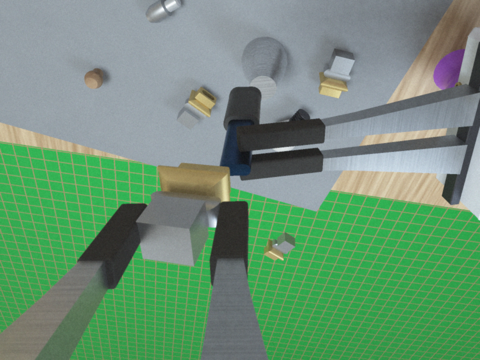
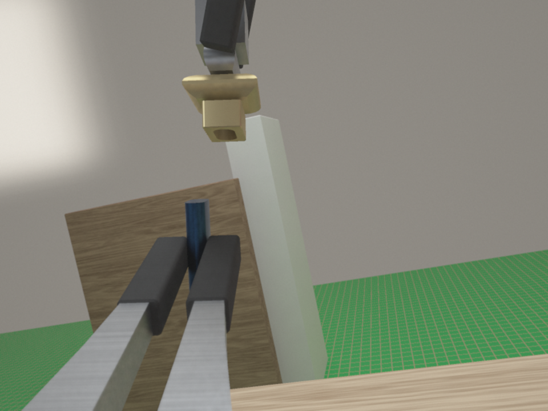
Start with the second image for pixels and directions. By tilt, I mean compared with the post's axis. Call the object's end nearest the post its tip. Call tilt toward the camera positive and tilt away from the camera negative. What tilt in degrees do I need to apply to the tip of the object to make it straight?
-11°
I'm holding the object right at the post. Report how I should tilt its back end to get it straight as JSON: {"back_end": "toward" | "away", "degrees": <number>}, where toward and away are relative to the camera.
{"back_end": "toward", "degrees": 11}
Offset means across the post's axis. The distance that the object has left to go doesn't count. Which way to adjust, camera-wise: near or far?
Near.
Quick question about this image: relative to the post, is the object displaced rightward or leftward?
It's displaced rightward.
